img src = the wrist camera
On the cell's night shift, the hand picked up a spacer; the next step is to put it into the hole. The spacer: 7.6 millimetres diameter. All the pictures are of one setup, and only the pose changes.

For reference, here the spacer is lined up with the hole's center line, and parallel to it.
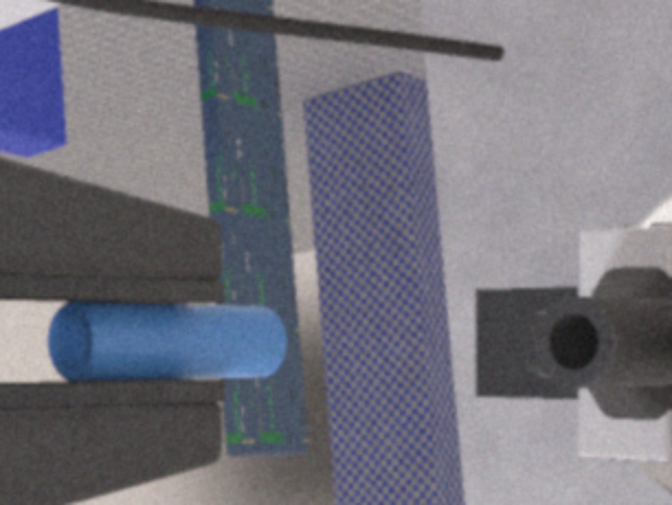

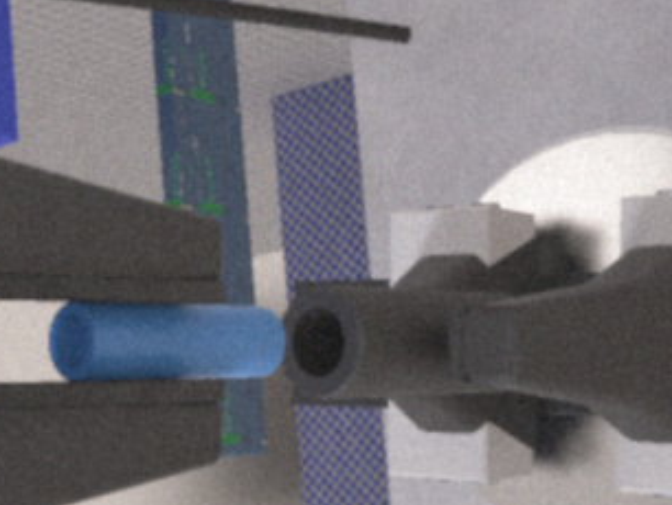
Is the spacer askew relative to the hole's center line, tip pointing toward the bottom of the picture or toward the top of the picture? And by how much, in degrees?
0°
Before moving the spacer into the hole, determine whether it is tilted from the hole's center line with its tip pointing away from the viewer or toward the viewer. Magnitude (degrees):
0°
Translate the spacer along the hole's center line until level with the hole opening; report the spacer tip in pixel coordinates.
(317, 341)
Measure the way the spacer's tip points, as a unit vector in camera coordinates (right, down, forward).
[0.72, -0.02, 0.69]
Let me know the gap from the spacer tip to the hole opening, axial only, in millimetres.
9.5

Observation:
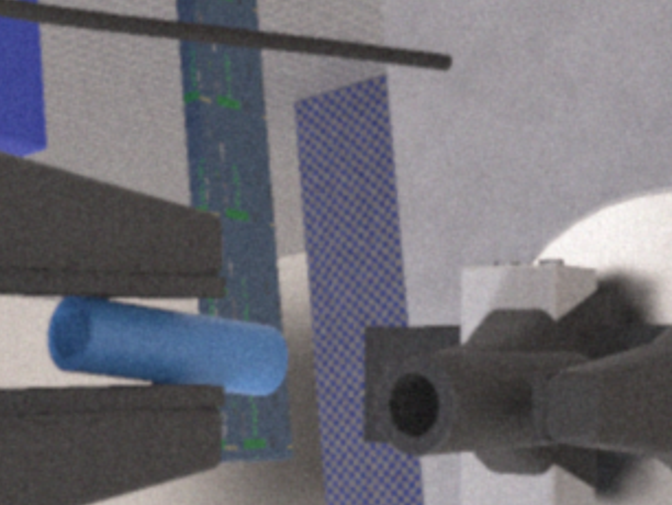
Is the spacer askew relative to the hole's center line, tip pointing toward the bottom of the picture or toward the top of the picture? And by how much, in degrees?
7° down
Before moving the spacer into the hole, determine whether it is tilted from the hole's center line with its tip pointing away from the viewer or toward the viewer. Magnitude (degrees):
1° toward
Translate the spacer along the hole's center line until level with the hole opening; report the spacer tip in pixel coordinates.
(432, 358)
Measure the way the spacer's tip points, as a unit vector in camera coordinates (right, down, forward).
[0.75, 0.09, 0.66]
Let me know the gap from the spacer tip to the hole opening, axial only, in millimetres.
29.5

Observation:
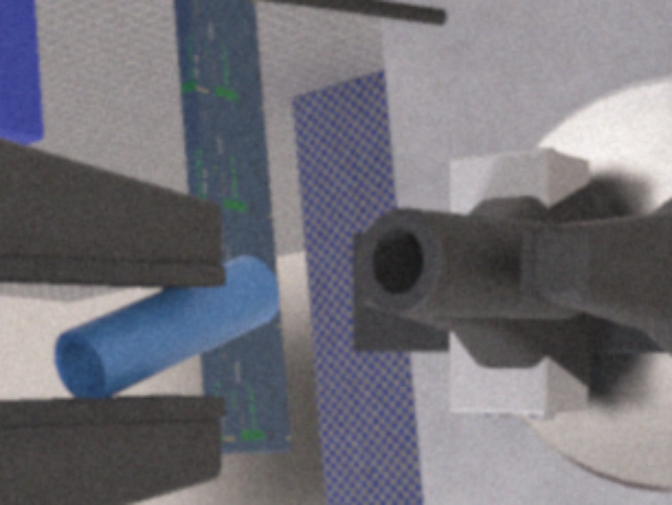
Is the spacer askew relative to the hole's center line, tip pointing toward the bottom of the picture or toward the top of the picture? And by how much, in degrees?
18° up
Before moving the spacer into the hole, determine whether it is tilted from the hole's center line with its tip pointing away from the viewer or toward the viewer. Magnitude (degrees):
4° away
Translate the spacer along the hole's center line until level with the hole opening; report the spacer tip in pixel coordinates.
(394, 295)
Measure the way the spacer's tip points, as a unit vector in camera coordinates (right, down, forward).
[0.66, -0.33, 0.67]
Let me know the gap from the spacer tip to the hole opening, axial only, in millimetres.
24.0

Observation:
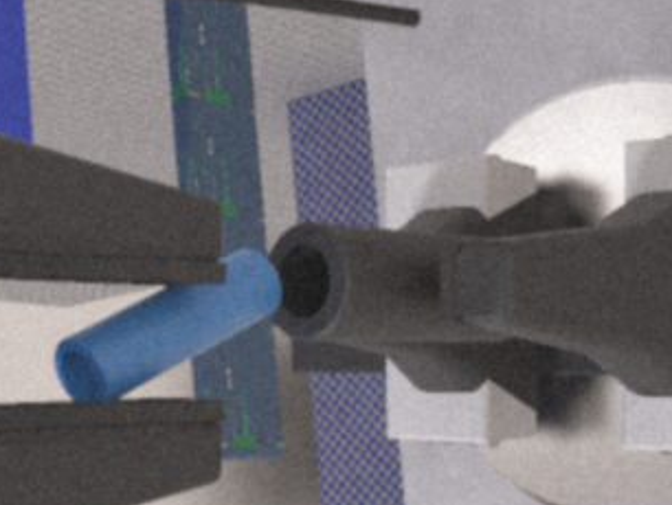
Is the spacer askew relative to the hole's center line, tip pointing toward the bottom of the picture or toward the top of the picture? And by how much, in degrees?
22° up
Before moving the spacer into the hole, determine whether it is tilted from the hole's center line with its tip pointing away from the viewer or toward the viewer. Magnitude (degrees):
2° away
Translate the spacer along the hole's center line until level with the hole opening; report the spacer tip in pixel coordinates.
(280, 283)
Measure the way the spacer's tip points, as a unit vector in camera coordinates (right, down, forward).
[0.67, -0.39, 0.63]
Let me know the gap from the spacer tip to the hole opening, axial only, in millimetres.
4.1

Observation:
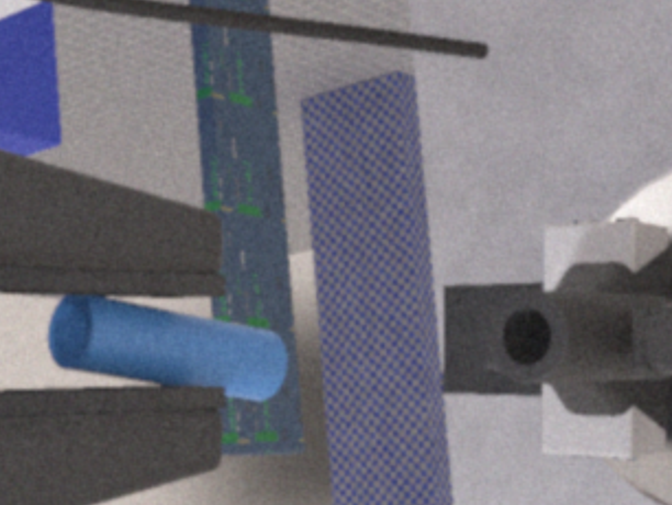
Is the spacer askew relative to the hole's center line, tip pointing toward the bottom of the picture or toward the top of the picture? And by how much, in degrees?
8° down
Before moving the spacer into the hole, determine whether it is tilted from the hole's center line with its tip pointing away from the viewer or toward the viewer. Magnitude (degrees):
1° toward
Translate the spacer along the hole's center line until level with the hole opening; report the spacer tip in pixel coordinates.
(551, 360)
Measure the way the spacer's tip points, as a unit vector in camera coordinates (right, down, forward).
[0.74, 0.13, 0.66]
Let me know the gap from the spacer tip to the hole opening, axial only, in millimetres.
55.8

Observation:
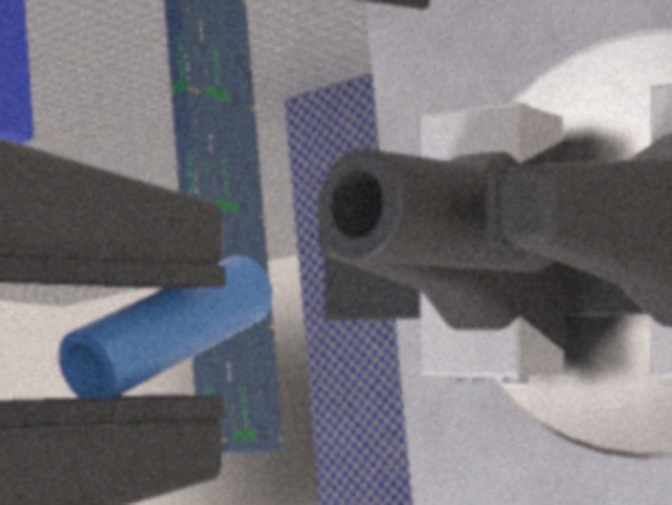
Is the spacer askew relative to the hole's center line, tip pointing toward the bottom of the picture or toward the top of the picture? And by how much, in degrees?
18° up
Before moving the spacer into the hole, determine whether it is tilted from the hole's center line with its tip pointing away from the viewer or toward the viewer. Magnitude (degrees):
10° away
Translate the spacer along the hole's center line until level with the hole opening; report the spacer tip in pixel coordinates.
(341, 293)
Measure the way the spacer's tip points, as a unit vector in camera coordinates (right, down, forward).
[0.60, -0.34, 0.73]
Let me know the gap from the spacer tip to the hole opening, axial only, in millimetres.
15.9
